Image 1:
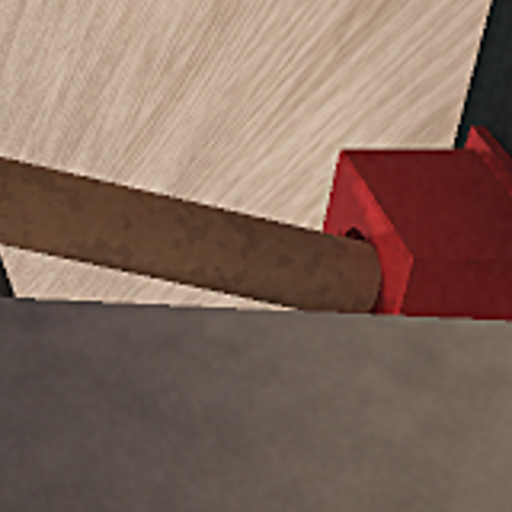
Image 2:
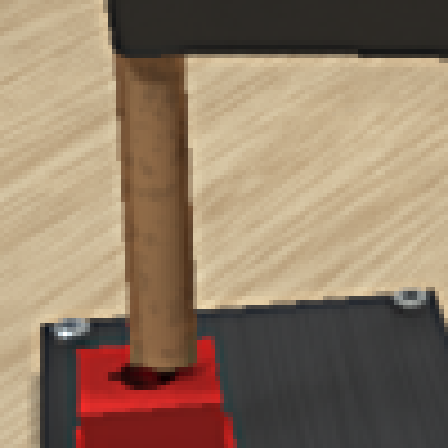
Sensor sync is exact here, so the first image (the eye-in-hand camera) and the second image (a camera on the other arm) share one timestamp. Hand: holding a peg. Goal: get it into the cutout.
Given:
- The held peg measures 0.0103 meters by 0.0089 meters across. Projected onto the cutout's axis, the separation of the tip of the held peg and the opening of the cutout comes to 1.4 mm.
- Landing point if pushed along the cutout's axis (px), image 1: (368, 281)
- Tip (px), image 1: (355, 281)
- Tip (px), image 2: (169, 361)
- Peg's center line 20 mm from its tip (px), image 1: (191, 243)
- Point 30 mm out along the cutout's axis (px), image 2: (129, 197)
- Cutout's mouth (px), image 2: (147, 373)
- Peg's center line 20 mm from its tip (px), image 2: (163, 232)
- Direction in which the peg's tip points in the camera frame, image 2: [0.01, 0.93, 0.36]
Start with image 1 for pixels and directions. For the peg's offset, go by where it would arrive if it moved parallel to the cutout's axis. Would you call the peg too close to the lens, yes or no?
Yes
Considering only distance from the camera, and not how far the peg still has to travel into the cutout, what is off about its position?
It is too close to the camera
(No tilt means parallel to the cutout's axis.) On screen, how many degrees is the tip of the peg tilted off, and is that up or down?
11°, down
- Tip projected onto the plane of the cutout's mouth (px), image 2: (169, 368)
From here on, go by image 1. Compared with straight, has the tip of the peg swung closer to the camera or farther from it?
farther
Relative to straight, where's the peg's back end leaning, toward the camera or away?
It's leaning toward the camera.
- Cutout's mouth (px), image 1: (355, 268)
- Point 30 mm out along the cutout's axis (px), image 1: (91, 267)
